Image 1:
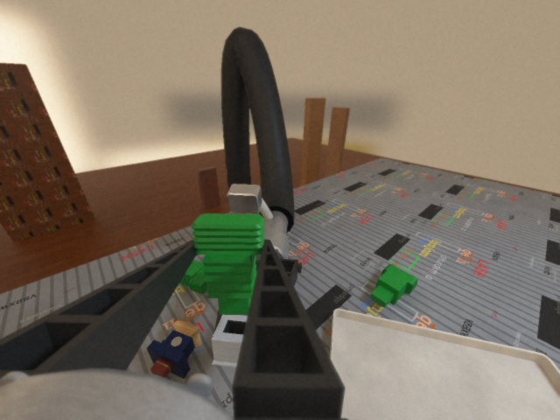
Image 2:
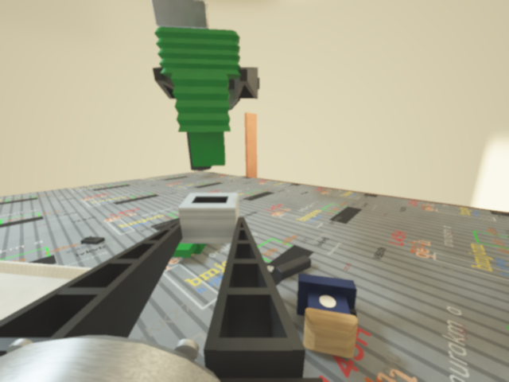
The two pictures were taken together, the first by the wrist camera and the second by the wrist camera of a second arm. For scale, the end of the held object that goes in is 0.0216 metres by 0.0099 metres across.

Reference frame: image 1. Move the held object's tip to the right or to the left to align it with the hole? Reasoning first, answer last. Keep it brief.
Leading end at (235, 309), hole at (239, 327)
Gap along the axis ≈ 24.0 mm
Pushed straight in, it lands at (237, 333)
Its miss has a component of 2.8 px to the left
Scale that way ≈ 1.28 px/mm
Offset = 2.8 / 1.28 = 2.2 mm
=> right
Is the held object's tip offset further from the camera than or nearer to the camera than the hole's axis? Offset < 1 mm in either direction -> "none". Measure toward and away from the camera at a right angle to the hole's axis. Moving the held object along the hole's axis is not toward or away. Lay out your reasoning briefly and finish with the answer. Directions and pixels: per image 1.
Image 1: leading end at (235, 309), hole at (239, 327)
Image 2: leading end at (209, 164), hole at (210, 199)
Let g be the gap along the axis, d the offset away from image 1's camera, and s the offset to the right in image 1
s ≈ -2.2 mm
In image 1 it looks 12.2 mm out along the axis: 0.68 g + 0.74 d + 0.01 s = 12.2
In image 2 it looks 24.2 mm out along the axis: 0.92 g - 0.39 d - 0.05 s = 24.2
Solving: g = 23.9 mm, d = -5.4 mm
=> nearer
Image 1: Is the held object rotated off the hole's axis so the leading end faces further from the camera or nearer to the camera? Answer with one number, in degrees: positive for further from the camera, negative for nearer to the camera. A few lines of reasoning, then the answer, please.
Leading end at (235, 309)
50 mm back along its center line: (231, 251)
If it were straight, that would be at (231, 252)
The difference has a component of 0.4 px further from the camera
At about 0.76 px/mm, that's 0.4 / 0.76 = 0.5 mm
Its rear end leans asin(0.5 / 50) = 1° that way, so its leading end points nearer to the camera
=> -1
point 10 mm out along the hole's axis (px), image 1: (239, 318)
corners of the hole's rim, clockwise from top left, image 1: (228, 320), (254, 323), (251, 334), (224, 331)
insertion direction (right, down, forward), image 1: [-0.01, 0.94, 0.35]
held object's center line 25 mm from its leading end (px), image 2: (206, 126)
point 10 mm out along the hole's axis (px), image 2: (209, 186)
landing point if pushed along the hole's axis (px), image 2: (212, 196)
